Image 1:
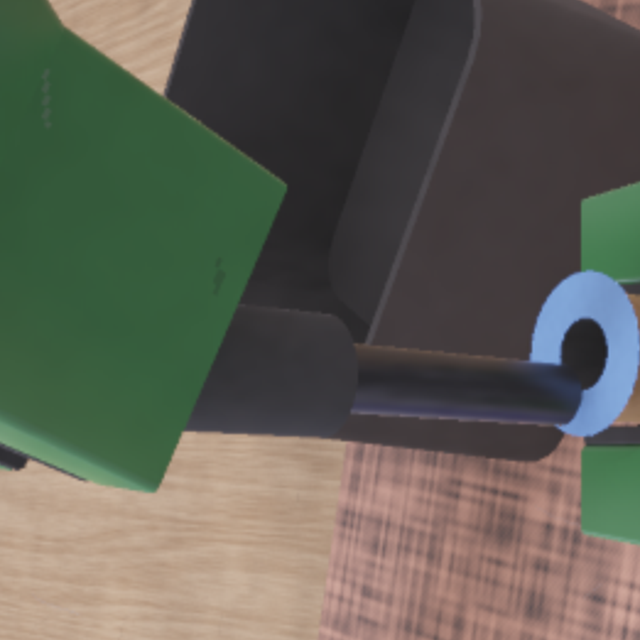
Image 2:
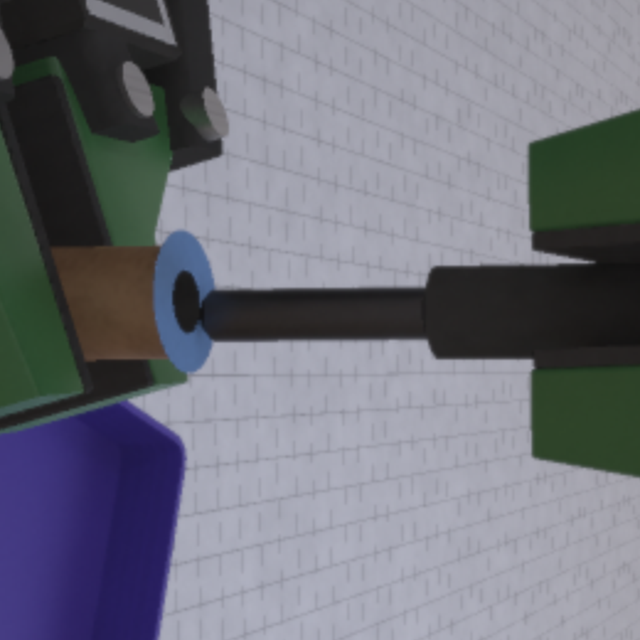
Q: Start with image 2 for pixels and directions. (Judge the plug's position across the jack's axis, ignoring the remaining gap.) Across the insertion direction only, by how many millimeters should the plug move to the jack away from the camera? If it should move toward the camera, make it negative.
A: -2.7 mm

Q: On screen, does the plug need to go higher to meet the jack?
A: Yes

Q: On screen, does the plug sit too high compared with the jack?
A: No
